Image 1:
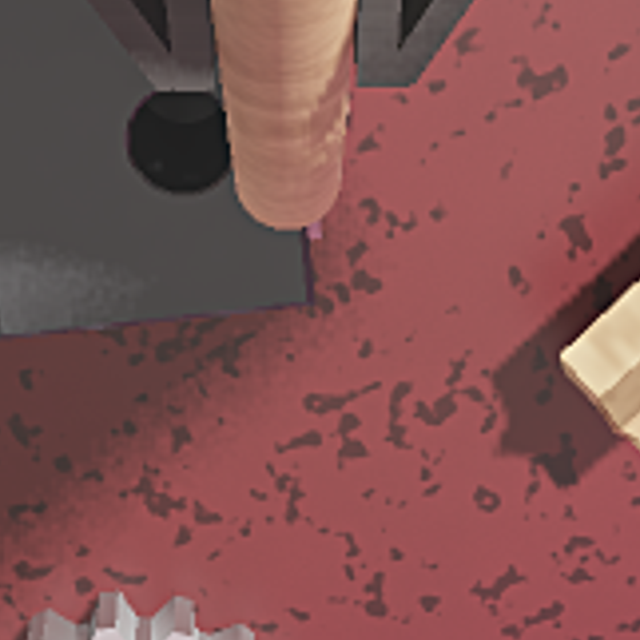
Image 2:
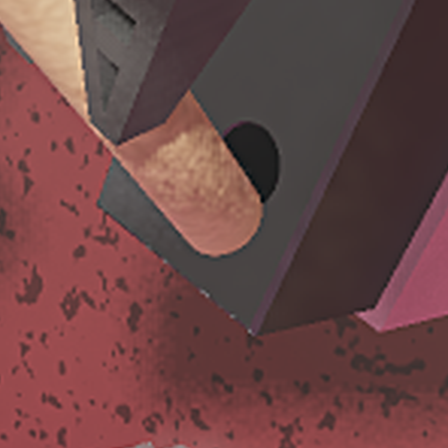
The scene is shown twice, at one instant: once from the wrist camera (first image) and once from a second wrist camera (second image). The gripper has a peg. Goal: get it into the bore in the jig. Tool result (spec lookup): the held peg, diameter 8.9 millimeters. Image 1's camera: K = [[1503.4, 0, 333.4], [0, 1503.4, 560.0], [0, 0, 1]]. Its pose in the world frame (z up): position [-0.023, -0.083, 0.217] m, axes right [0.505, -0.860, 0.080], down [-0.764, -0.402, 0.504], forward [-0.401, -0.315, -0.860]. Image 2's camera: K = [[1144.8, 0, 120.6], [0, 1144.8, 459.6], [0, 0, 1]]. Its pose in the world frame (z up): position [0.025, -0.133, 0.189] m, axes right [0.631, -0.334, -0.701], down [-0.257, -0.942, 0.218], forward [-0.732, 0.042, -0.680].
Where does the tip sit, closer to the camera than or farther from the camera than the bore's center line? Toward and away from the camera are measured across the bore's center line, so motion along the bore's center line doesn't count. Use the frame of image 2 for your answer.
Closer
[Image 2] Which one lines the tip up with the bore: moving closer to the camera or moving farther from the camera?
Farther
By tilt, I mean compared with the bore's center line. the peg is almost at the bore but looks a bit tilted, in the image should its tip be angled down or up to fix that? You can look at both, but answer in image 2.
its tip should be angled up.
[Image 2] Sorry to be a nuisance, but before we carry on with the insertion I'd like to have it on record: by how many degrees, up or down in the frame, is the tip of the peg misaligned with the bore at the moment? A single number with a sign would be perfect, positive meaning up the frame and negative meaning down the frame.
-27°
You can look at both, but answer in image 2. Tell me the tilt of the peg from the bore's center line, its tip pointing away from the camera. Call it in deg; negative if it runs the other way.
21
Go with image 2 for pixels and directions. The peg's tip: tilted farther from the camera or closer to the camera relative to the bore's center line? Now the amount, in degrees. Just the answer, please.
21° farther
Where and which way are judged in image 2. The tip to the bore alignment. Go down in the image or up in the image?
Up
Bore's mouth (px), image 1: [182, 142]
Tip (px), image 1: [288, 177]
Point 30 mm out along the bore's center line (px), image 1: [179, 248]
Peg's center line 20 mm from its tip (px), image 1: [285, 88]
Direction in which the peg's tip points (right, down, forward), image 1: [-0.02, 0.06, 1.00]
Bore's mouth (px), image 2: [245, 166]
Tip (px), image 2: [221, 216]
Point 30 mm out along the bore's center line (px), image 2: [58, 178]
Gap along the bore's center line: 13.7 mm
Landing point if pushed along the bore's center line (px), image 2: [297, 207]
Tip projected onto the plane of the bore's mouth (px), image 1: [280, 135]
